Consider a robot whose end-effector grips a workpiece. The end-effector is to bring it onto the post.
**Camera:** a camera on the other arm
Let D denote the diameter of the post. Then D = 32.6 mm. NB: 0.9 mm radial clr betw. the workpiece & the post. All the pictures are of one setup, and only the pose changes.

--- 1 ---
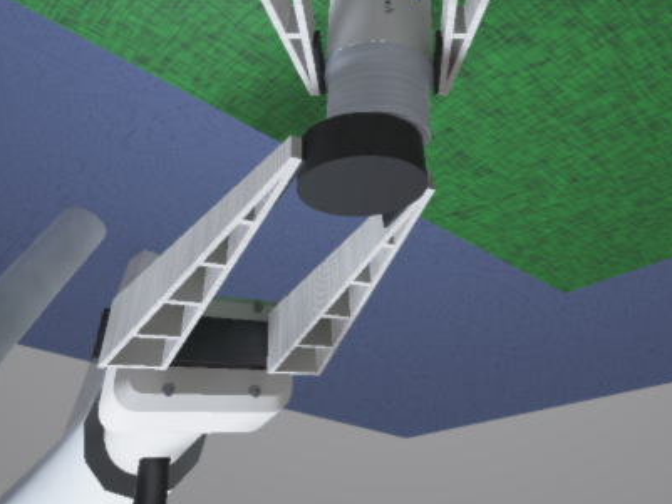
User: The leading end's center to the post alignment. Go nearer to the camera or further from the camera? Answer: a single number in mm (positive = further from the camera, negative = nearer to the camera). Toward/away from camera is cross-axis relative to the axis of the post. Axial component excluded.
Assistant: +3

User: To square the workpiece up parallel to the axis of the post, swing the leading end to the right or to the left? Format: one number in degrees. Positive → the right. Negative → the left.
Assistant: +3.9
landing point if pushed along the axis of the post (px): (361, 134)

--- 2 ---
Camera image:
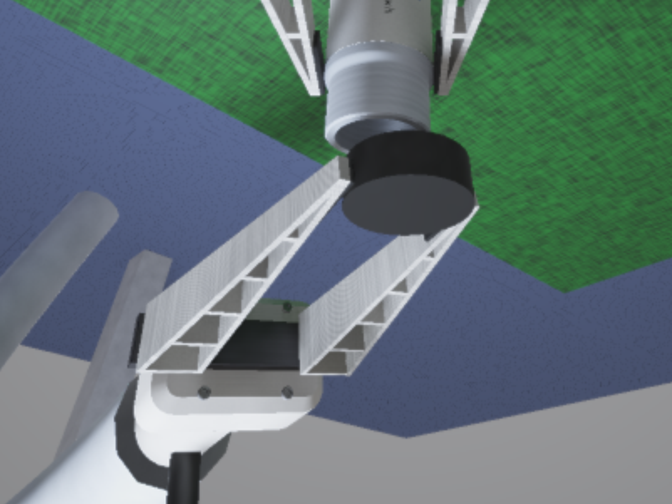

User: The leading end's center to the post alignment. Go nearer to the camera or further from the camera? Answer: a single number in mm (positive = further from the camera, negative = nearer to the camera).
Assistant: +2

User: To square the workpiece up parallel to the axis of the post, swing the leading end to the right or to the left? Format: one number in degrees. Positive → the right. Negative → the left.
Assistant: +1.1
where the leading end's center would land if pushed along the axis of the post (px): (406, 136)

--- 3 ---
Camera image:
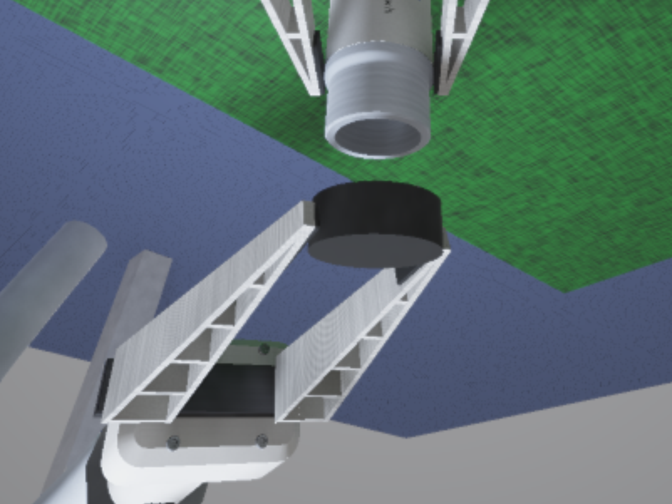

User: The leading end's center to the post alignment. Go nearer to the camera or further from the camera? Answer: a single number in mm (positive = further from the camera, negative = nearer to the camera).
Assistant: 0

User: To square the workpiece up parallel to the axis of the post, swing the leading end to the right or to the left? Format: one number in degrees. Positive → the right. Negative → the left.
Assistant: 0.0
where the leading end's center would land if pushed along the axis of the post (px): (378, 138)

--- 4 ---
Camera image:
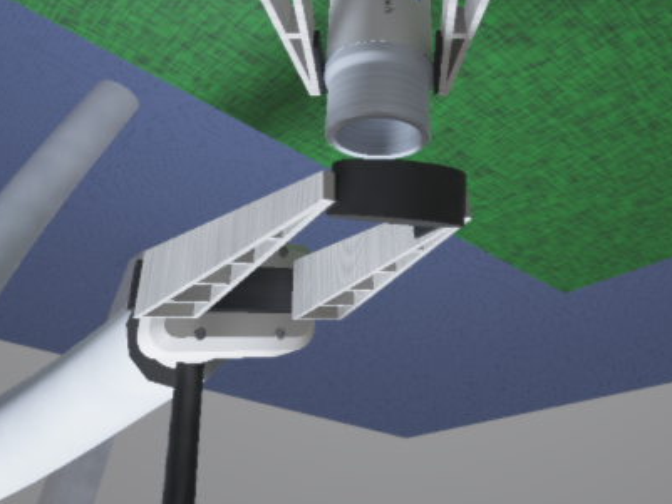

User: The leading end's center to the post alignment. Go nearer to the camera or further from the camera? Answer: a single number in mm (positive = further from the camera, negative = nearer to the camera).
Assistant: +11

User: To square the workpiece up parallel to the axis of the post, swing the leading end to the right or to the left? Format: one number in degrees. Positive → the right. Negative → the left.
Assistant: -4.5
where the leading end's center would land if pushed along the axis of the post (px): (399, 121)

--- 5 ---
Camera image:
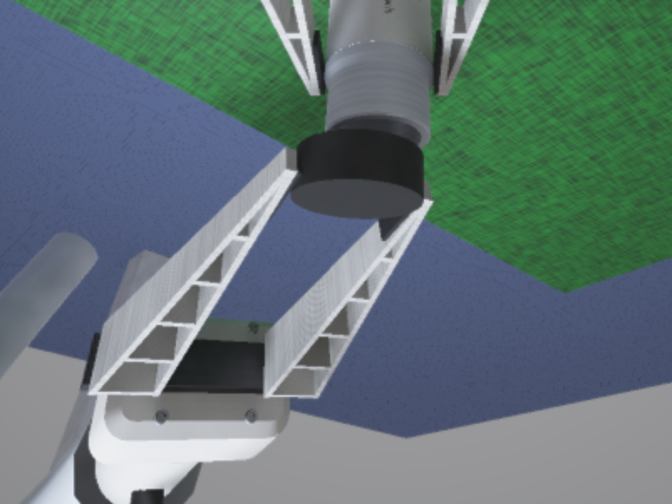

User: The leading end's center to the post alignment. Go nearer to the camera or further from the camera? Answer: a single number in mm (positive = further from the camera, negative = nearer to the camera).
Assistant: +5

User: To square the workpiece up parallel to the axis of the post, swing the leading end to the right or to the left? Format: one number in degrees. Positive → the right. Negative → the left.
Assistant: -1.3
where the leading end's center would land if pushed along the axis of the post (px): (361, 131)

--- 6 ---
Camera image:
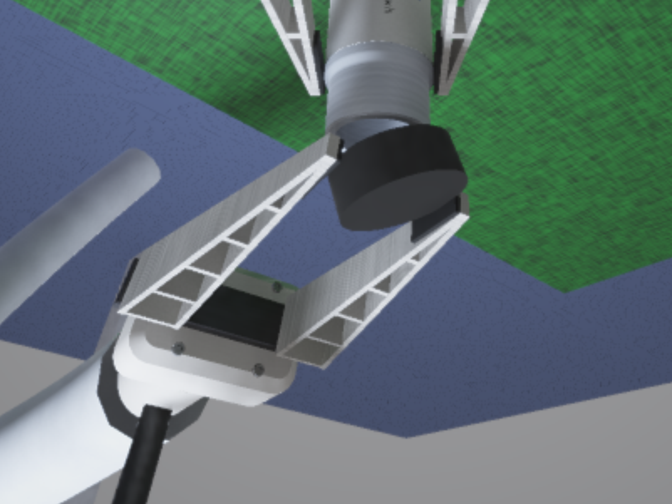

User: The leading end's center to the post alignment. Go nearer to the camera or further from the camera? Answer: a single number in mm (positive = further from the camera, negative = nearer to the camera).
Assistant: +7

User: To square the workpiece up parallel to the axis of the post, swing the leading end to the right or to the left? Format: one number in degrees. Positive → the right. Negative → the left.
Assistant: +18.0
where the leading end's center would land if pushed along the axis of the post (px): (390, 129)

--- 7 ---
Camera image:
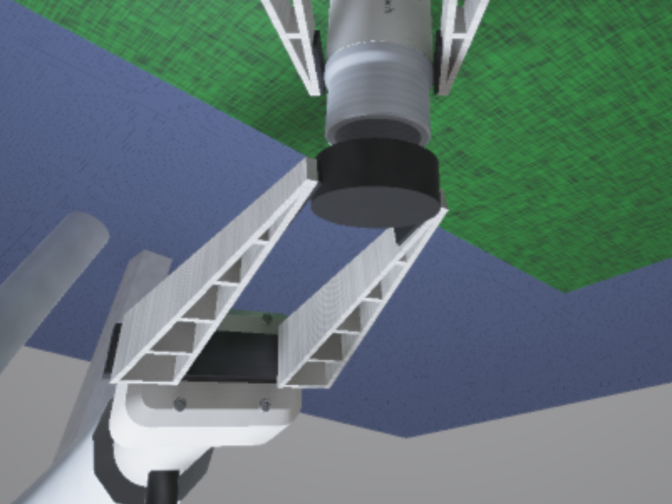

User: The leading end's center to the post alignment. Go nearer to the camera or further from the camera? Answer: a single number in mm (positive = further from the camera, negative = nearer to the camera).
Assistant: 0

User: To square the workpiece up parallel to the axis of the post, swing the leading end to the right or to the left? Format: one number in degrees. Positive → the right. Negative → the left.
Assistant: 0.0
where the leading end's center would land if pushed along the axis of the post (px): (377, 138)

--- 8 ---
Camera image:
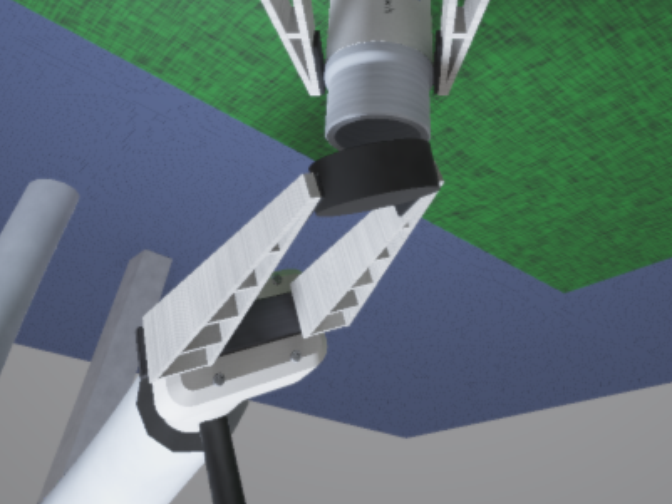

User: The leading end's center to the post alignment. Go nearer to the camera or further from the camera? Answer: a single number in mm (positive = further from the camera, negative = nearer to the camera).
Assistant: 0

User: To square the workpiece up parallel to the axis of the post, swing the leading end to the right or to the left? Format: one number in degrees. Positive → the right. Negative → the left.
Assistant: +12.6
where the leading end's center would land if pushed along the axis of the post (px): (370, 137)
